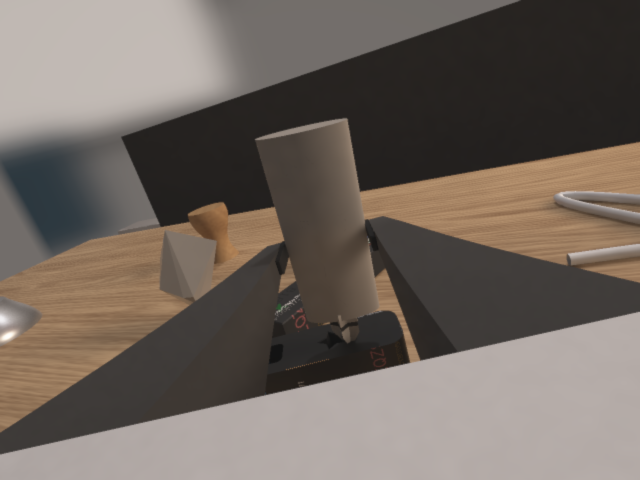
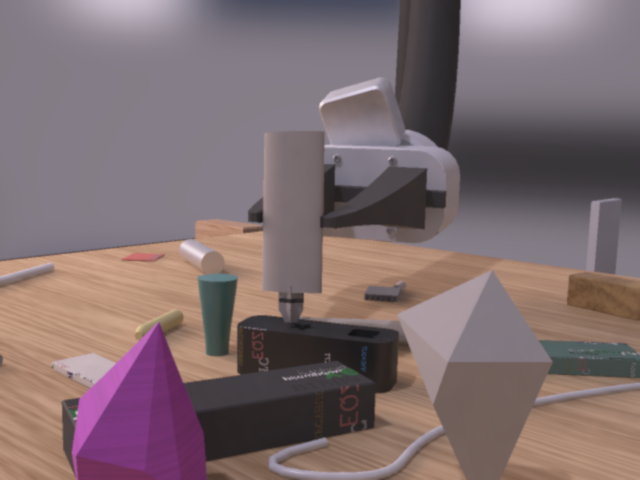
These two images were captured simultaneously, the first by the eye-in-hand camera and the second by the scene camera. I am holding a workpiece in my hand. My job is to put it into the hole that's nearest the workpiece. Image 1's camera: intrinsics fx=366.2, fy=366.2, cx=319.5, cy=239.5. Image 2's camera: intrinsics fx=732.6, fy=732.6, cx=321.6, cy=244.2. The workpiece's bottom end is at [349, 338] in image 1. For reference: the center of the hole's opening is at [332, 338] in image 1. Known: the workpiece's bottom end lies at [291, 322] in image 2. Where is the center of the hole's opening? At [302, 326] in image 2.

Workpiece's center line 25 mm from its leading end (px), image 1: [337, 289]
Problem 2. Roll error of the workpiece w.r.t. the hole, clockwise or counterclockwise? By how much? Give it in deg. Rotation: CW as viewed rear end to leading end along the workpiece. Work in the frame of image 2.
Clockwise, 1.9°
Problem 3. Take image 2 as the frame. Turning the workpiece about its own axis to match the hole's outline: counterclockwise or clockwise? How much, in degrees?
Counterclockwise, 1.9°
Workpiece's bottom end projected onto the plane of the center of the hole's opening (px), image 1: [349, 339]
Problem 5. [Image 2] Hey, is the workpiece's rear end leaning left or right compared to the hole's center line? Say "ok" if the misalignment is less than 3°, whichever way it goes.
ok
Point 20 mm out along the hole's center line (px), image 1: [320, 298]
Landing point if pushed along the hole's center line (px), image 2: [291, 323]
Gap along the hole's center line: 0 mm
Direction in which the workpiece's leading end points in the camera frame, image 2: [-0.02, 1.00, 0.01]
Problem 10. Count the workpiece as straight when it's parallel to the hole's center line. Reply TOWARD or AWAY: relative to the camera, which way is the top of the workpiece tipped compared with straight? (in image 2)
AWAY
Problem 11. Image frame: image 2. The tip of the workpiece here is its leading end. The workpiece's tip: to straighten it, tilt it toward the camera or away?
Away, by 7.7°.
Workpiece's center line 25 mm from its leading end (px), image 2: [291, 267]
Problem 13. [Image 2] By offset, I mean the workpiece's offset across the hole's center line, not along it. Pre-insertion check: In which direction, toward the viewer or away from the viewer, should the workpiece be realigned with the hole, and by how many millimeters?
Toward the viewer, 6 mm
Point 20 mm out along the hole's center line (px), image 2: [303, 282]
